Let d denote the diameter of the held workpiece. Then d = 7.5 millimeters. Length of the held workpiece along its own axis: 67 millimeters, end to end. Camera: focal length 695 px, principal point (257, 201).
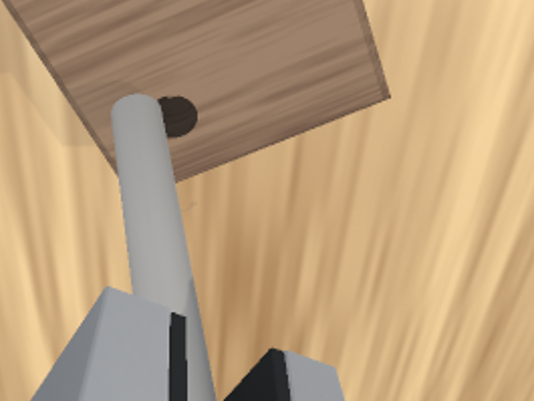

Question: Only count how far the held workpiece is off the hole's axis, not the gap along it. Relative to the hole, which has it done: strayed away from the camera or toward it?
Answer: toward
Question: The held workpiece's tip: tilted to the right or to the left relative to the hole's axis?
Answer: left
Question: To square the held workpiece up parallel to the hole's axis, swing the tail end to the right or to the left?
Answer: left
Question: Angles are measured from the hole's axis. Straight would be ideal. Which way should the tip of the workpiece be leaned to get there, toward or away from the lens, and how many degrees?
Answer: Away from the lens, 11°
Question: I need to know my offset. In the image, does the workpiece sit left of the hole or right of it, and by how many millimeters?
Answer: Left of it, 5.6 mm
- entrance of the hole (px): (172, 117)
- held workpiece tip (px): (136, 113)
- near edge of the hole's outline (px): (172, 95)
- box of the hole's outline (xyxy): [147, 95, 197, 137]
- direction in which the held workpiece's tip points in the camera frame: [-0.21, -0.75, 0.63]
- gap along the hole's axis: 3.2 mm
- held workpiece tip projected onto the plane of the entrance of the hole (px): (136, 102)
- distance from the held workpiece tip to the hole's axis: 6.2 mm
